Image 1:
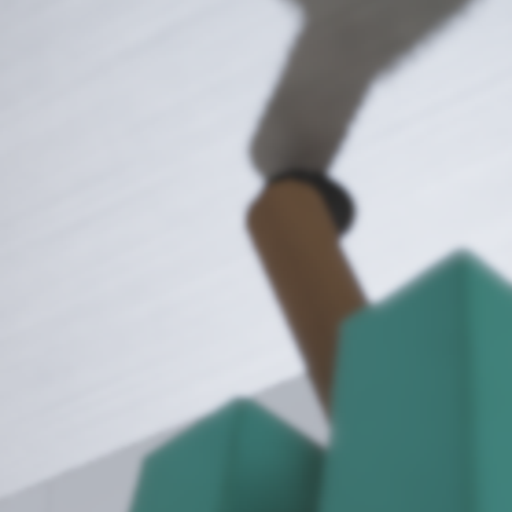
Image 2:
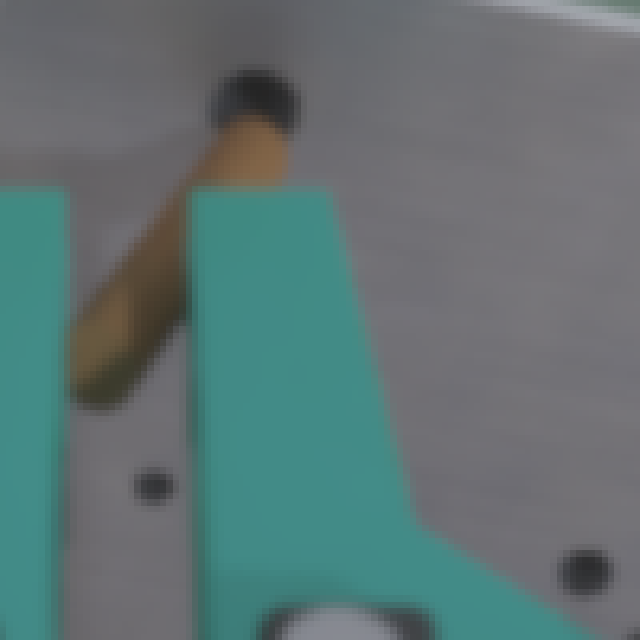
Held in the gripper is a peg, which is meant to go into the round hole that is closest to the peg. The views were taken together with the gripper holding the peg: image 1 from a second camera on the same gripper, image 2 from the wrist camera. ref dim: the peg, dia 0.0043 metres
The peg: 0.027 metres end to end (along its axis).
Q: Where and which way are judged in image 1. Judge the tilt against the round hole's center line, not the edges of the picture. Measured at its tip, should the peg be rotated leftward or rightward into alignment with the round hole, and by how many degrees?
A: Rightward, 20°

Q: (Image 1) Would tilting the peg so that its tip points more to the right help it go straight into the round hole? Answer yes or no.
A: yes

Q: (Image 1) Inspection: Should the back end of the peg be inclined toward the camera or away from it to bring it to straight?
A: The back end should be inclined 8° away from the camera.

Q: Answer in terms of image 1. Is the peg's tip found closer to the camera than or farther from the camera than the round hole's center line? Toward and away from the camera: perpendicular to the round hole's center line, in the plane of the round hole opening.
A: closer

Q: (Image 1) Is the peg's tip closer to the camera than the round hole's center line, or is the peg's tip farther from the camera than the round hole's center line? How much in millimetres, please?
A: closer, 0.9 mm
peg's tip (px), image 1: (283,216)
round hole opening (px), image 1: (307,209)
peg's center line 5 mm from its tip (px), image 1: (309,273)
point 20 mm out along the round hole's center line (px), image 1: (270,496)
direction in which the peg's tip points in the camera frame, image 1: [-0.37, -0.69, 0.62]
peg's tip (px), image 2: (252,154)
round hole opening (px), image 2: (254,111)
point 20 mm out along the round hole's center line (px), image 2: (260,343)
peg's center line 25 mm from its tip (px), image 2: (105,353)
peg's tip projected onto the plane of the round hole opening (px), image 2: (252,134)
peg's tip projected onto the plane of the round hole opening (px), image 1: (287,192)

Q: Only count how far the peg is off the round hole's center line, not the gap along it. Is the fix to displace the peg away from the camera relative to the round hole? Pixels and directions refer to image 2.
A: No
